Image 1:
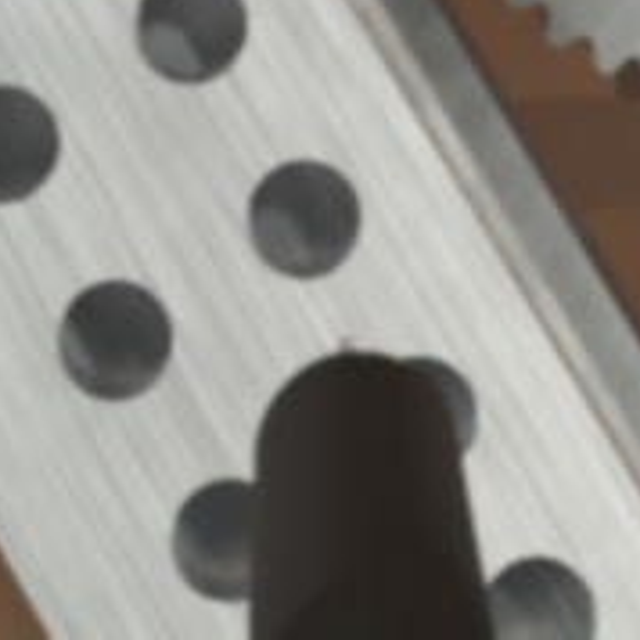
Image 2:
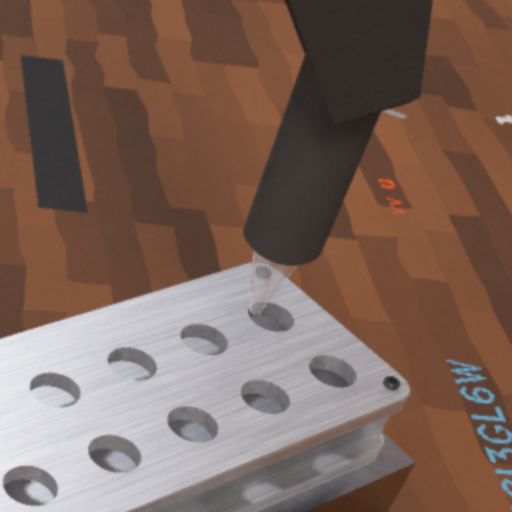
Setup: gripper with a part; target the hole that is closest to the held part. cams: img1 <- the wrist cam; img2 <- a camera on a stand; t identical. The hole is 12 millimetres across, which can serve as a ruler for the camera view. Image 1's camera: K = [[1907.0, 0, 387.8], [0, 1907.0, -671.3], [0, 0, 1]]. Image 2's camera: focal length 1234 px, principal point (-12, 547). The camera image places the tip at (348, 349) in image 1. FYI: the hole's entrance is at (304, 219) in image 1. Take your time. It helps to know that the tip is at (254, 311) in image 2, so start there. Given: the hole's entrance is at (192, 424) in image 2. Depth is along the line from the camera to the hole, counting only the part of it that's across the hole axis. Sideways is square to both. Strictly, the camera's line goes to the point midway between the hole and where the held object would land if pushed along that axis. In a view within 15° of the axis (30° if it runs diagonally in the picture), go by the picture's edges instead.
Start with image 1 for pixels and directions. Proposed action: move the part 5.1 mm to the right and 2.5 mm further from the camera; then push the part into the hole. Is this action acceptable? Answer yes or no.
No. That move goes the wrong way. Swing the part's rear end 3° to the left, pivoting on its tip. Shift the part 5.1 mm to the left and 2.5 mm further from the camera. Then guide it straight in.
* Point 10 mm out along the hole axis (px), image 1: (299, 256)
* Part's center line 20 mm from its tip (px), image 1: (358, 470)
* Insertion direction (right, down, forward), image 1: [0.00, 0.10, 0.99]
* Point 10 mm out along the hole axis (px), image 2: (205, 390)
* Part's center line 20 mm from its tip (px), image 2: (286, 230)
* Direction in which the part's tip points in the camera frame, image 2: [-0.13, 0.62, 0.77]
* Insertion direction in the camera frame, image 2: [-0.15, 0.66, 0.74]
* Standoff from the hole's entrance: 36.2 mm
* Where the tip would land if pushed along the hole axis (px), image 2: (204, 441)
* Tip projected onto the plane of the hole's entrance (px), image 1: (355, 198)
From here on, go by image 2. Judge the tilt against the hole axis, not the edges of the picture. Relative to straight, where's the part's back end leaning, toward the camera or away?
It's leaning toward the camera.
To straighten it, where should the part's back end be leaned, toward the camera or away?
It should be leaned away from the camera.
